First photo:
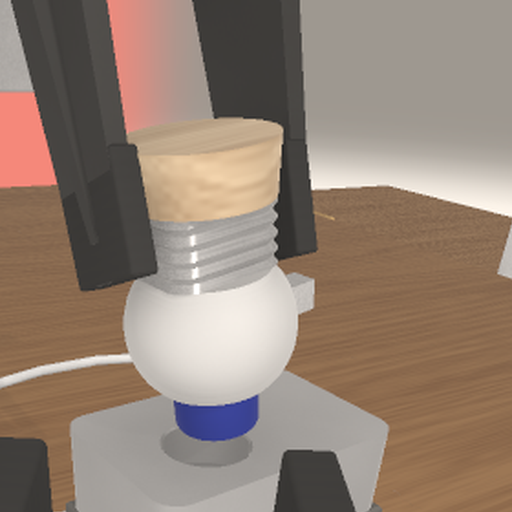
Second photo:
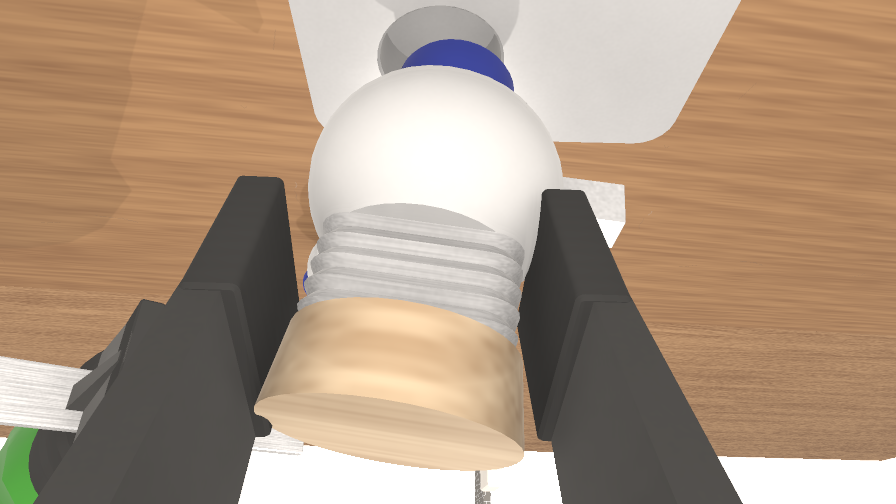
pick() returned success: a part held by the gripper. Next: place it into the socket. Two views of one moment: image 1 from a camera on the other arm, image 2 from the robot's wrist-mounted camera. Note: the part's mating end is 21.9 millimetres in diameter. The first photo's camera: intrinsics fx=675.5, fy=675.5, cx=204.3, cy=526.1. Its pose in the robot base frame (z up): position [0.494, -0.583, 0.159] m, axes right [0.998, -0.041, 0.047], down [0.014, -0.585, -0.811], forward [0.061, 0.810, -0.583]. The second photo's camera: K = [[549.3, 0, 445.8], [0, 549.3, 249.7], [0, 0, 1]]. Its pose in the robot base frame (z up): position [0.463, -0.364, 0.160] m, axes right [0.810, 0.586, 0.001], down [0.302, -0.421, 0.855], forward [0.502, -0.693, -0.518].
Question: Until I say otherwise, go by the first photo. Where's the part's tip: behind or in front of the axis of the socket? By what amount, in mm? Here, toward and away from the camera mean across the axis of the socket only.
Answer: 1.8 mm behind
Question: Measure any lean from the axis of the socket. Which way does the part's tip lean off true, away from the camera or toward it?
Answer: Away
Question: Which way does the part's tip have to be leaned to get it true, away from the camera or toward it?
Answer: Toward
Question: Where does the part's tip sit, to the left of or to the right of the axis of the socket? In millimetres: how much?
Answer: 2.6 mm right
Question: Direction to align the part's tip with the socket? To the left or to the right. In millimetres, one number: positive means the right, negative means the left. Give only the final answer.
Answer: -2.6
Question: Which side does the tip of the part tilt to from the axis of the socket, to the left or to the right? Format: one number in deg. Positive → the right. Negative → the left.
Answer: +7
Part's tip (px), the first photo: (217, 419)
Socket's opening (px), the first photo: (206, 443)
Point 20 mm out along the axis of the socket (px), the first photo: (210, 372)
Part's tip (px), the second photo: (456, 86)
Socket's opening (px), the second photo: (440, 62)
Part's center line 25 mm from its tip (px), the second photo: (437, 188)
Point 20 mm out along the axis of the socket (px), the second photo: (440, 138)
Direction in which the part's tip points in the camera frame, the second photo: [0.14, -0.84, 0.53]
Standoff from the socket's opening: 6.3 mm
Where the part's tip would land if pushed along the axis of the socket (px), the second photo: (456, 63)
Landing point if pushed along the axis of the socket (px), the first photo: (216, 440)
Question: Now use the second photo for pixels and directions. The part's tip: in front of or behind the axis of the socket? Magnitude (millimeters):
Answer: 0.3 mm behind
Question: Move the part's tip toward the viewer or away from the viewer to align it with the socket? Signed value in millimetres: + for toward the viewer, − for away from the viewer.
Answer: +0.3
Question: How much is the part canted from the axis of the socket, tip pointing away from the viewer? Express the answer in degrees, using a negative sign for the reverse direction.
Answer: +1
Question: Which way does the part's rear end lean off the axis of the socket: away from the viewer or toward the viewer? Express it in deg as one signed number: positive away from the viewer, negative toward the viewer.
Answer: -1
